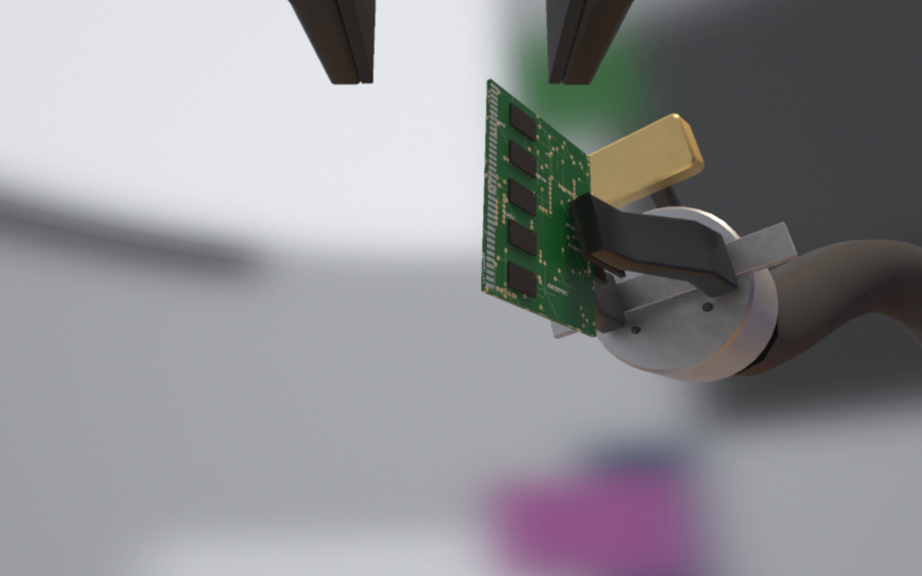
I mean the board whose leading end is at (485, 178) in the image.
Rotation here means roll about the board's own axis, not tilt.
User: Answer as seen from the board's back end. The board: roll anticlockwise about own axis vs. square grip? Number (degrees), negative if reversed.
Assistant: 10
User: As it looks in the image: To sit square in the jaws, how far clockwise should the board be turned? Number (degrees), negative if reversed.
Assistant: -10
